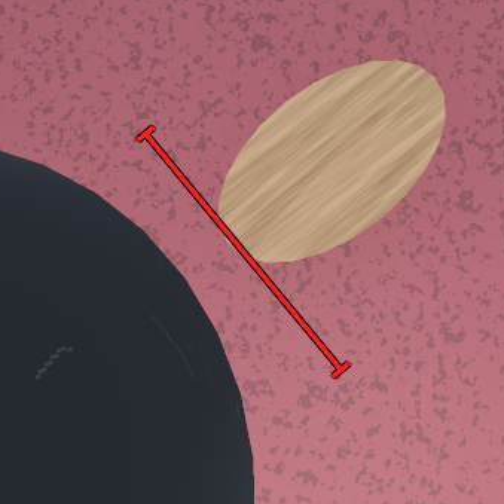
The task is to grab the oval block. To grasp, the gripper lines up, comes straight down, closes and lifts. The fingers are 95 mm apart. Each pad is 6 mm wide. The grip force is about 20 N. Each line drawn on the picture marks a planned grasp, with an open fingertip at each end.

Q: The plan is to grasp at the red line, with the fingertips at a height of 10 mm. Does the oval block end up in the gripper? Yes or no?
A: No
